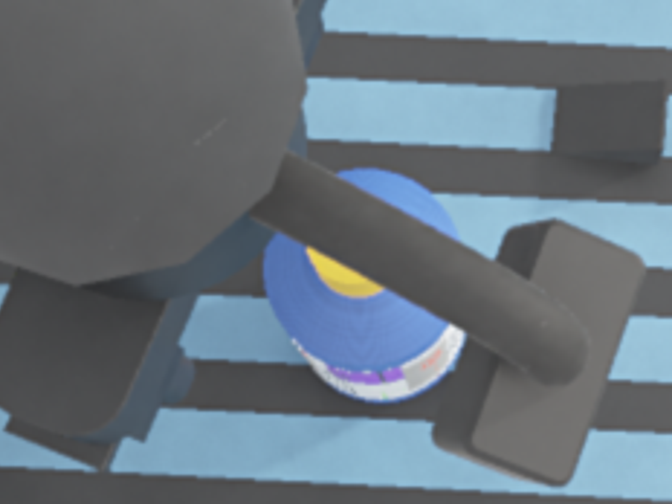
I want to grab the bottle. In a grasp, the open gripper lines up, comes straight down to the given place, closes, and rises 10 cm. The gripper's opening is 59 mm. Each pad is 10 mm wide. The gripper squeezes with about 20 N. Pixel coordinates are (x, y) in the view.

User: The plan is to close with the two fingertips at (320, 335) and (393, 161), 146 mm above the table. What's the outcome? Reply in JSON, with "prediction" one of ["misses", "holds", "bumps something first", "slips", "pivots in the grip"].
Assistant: {"prediction": "holds"}
